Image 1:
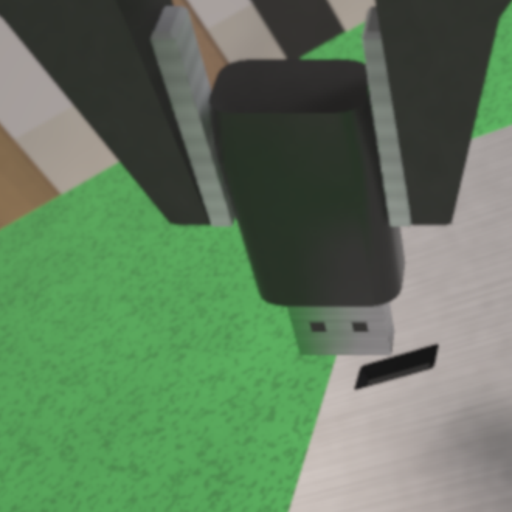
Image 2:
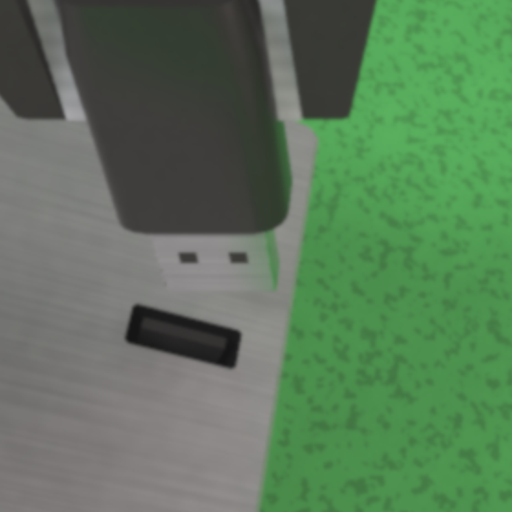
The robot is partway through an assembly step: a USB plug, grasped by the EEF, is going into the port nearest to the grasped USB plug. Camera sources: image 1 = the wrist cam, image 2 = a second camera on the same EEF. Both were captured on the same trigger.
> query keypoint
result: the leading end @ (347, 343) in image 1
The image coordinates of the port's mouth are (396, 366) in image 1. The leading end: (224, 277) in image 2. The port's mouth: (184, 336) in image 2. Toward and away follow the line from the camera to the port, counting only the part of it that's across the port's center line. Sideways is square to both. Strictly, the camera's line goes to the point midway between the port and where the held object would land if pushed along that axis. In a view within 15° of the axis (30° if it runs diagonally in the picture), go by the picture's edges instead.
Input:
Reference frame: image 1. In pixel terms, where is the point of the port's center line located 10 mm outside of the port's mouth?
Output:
(360, 314)
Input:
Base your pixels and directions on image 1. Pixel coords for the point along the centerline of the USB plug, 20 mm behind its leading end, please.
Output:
(322, 229)
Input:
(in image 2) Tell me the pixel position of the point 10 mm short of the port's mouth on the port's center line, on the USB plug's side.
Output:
(204, 293)
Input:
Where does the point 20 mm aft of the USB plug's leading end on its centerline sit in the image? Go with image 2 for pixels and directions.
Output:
(193, 142)
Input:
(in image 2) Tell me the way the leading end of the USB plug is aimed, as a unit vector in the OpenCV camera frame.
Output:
[0.00, 0.64, 0.77]
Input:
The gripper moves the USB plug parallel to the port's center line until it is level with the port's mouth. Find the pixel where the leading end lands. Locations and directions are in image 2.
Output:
(206, 313)
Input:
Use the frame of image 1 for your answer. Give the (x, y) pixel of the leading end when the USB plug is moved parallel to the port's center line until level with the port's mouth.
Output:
(380, 388)
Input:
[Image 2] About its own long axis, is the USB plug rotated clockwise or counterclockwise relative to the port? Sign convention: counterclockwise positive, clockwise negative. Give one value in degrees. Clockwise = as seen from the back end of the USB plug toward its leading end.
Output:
2
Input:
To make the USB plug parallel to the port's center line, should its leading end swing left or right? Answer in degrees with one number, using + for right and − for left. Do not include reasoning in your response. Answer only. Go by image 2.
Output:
-24
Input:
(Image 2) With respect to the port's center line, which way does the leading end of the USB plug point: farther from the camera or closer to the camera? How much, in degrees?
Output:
2° closer
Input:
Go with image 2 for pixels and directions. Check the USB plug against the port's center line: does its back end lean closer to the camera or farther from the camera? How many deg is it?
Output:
2° farther
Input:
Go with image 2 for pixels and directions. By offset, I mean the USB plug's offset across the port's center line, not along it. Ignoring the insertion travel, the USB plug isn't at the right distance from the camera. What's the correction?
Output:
Bring it closer to the camera.
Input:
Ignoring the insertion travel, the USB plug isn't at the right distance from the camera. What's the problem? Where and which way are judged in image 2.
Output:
It's too far from the camera.
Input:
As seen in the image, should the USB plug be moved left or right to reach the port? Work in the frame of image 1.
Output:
Right
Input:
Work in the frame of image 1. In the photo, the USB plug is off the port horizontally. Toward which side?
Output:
The left side
